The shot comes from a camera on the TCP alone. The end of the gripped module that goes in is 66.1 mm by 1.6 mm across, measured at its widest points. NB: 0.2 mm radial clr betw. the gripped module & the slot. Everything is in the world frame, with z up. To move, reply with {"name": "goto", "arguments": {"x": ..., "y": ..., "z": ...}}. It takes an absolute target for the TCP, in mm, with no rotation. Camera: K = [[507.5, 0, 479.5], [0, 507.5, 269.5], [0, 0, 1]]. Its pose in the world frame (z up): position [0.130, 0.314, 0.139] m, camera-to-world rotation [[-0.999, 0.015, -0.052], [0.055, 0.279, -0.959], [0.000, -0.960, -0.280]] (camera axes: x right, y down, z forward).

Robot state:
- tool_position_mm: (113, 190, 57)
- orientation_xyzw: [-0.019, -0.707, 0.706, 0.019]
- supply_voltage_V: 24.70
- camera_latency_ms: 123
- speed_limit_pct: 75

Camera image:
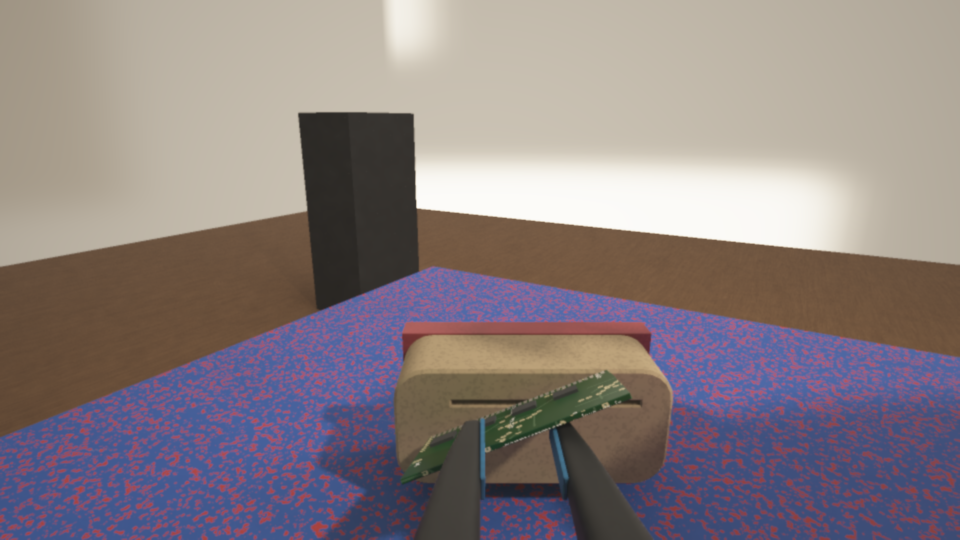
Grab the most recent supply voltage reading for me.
24.70 V
